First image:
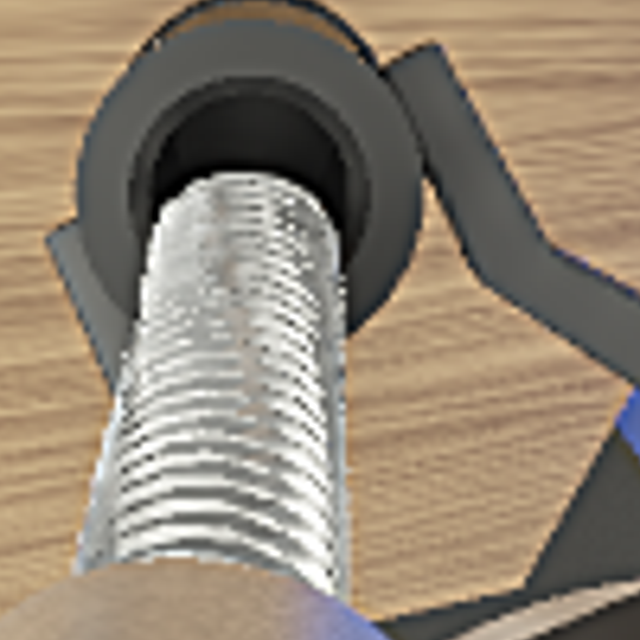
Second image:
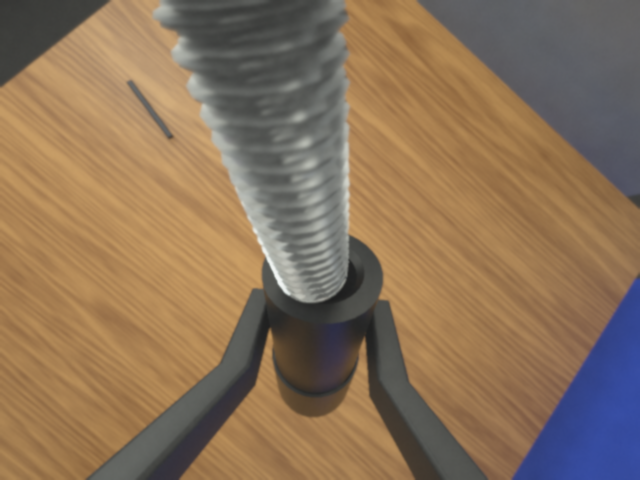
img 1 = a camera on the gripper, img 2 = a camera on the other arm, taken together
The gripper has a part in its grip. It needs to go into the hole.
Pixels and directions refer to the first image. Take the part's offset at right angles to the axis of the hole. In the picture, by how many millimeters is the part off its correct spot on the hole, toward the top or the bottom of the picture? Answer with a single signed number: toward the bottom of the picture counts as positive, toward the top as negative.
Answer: +5.5 mm

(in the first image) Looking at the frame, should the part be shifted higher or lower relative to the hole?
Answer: Higher

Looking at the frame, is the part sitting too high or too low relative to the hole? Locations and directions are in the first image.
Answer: Too low

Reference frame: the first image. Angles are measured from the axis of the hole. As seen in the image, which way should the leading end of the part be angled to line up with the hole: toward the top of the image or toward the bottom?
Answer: bottom

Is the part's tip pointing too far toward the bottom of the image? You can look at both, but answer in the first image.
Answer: No

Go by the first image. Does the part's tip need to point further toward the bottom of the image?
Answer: Yes
